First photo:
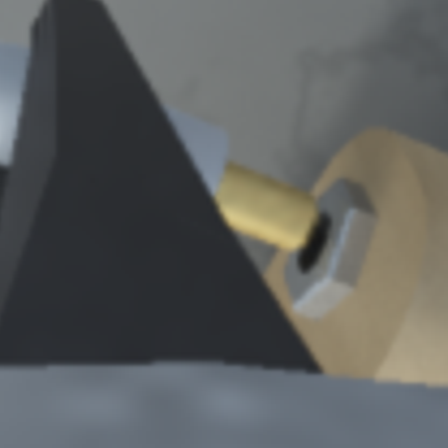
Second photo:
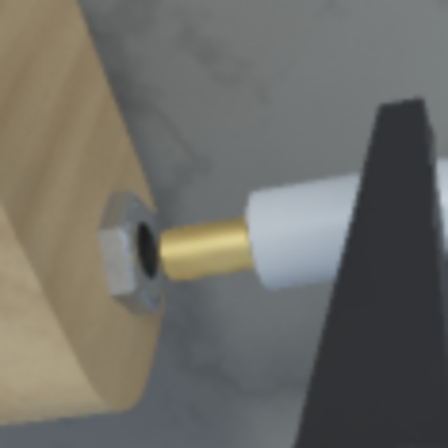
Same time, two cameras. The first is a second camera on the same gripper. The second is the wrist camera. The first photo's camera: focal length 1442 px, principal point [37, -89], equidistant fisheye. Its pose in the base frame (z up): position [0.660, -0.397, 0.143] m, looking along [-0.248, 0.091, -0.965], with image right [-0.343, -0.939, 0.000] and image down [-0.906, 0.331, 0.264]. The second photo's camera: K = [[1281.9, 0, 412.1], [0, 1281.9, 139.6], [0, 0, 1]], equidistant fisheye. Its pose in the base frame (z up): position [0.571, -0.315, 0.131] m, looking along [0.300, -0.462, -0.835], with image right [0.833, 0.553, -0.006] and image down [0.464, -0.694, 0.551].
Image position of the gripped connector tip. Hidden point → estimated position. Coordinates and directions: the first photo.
[308, 225]
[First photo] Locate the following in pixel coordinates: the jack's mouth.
[314, 242]
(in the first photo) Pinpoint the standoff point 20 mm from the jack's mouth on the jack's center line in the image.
[118, 164]
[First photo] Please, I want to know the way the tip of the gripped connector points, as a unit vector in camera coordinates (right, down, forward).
[0.91, 0.40, 0.11]
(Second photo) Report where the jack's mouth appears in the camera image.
[146, 250]
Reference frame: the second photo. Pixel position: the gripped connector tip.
[162, 256]
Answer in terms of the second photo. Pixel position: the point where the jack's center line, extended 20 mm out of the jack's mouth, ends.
[331, 220]
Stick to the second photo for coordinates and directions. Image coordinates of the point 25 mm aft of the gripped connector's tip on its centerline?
[395, 218]
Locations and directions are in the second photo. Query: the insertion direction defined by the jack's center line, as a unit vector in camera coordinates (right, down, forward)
[-0.98, 0.17, 0.12]
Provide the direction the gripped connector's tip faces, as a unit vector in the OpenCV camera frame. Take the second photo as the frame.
[-0.98, 0.17, 0.12]
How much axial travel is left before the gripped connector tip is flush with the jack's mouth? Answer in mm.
1 mm
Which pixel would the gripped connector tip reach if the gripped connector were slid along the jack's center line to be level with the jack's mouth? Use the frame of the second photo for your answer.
[151, 258]
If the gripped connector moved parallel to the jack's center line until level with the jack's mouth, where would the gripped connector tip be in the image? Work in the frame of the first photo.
[320, 229]
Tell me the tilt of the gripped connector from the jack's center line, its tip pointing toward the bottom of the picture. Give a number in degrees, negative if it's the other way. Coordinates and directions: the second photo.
0
